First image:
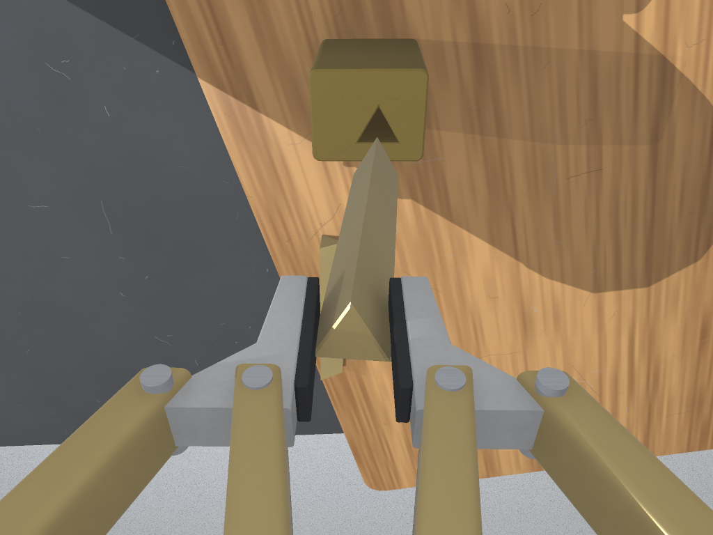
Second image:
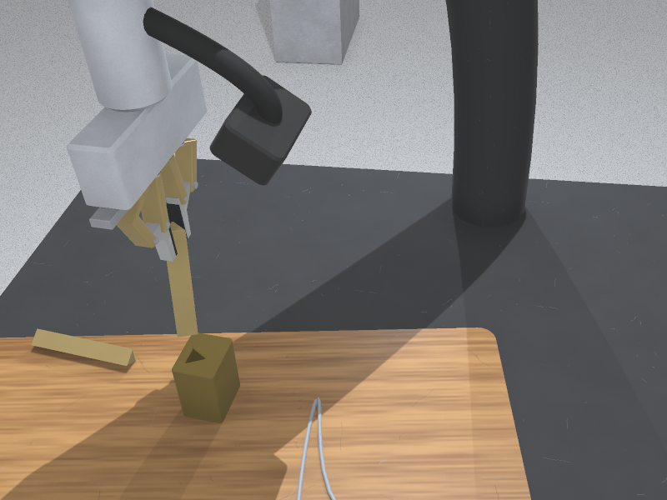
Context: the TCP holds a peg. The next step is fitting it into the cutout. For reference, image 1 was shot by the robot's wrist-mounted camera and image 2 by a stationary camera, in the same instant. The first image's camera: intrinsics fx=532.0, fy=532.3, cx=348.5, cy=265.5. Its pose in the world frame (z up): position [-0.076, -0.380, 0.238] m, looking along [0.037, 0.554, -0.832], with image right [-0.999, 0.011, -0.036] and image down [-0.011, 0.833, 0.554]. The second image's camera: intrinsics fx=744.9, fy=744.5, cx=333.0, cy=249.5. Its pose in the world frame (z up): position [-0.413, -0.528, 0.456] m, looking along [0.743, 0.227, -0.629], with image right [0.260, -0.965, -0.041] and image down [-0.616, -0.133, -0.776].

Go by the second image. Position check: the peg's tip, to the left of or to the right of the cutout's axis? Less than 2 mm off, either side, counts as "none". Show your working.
Tip at [187, 332], cutout at [194, 356]
Gap along the axis ≈ 24.3 mm
Pushed straight in, it lands at [192, 355]
Its miss has a component of 1.3 px to the left
Scale that way ≈ 1.38 px/mm
Offset = 1.3 / 1.38 = 0.9 mm
=> none

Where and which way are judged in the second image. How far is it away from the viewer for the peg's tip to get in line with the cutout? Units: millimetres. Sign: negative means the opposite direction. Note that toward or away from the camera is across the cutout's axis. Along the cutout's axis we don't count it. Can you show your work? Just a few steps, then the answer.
The second image: tip at [187, 332], cutout at [194, 356]
The first image: tip at [376, 161], cutout at [378, 131]
Let g be the gap along the axis, d the offset away from the second image's camera, and s the offset to the right in the second image
s ≈ -1.0 mm
In the second image it looks 18.1 mm out along the axis: 0.7 g + 0.71 d = 18.1
In the first image it looks -0.9 mm across the axis (right is positive): -0.87 d - 0.5 s = -0.9
Solving: g = 24.2 mm, d = 1.6 mm
=> -1.6

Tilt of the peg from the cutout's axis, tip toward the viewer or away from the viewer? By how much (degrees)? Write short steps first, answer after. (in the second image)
Tip at [187, 332]
50 mm back along its center line: [180, 278]
If it were straight, that would be at [175, 280]
The difference has a component of 1.1 px away from the viewer
At about 0.94 px/mm, that's 1.1 / 0.94 = 1.2 mm
Its rear end leans asin(1.2 / 50) = 1° that way, so its tip points toward the viewer
=> 1 degree toward

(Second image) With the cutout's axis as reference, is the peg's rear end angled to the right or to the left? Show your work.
Tip at [187, 332]
50 mm back along its center line: [180, 278]
If it were straight, that would be at [175, 280]
The difference has a component of 5.3 px to the right
At about 1.5 px/mm, that's 5.3 / 1.5 = 3.5 mm
Its rear end leans asin(3.5 / 50) = 4° that way, so its tip points to the left
=> Right
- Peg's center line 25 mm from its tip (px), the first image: [372, 192]
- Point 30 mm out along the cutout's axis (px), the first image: [379, 164]
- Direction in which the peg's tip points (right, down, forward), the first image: [0.09, -0.51, 0.85]
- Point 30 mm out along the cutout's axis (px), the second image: [187, 327]
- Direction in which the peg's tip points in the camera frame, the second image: [-0.02, 0.80, 0.60]
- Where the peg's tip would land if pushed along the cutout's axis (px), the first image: [376, 135]

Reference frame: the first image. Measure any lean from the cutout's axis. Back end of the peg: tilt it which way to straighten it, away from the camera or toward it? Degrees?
Away from the camera, 3°

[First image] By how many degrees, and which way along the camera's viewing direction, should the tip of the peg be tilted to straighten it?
3° toward the camera

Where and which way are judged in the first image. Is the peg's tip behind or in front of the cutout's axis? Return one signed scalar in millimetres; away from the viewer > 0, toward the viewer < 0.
1.6

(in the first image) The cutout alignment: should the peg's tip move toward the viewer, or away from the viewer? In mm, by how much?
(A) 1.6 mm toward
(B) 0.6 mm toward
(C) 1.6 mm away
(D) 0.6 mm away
A

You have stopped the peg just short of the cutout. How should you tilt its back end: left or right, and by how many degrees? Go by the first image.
Right, 3°

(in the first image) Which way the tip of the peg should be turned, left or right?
It should be turned to the left.
